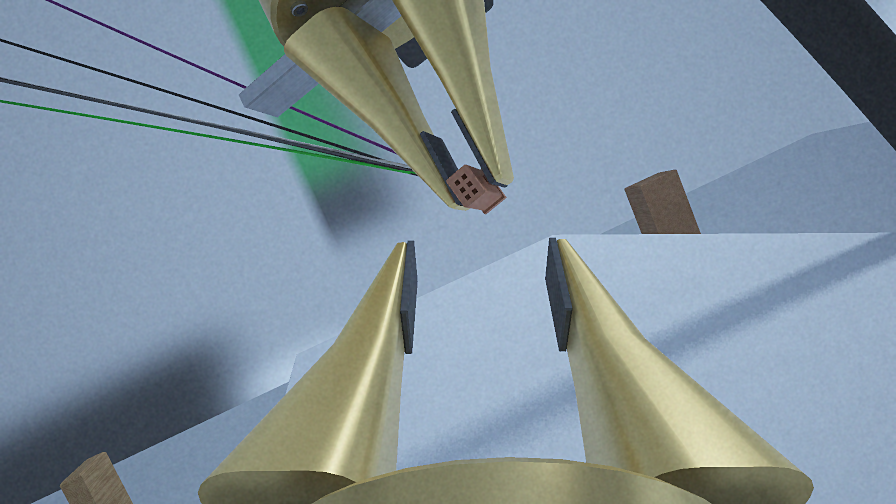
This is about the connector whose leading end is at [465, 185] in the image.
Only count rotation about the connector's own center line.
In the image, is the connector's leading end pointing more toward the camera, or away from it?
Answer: toward
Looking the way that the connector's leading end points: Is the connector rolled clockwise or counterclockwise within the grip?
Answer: clockwise
